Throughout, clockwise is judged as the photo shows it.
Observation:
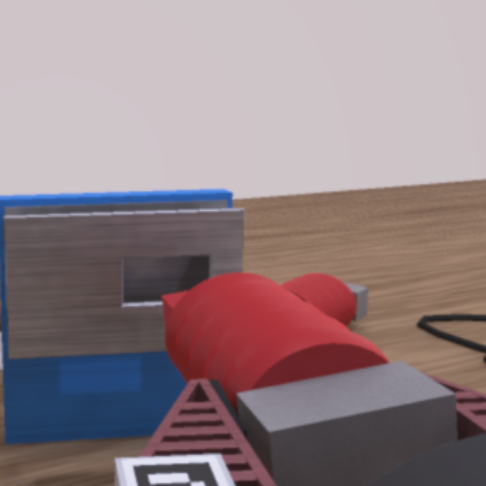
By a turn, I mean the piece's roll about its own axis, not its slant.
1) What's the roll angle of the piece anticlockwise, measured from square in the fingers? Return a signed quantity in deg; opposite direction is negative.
7.1
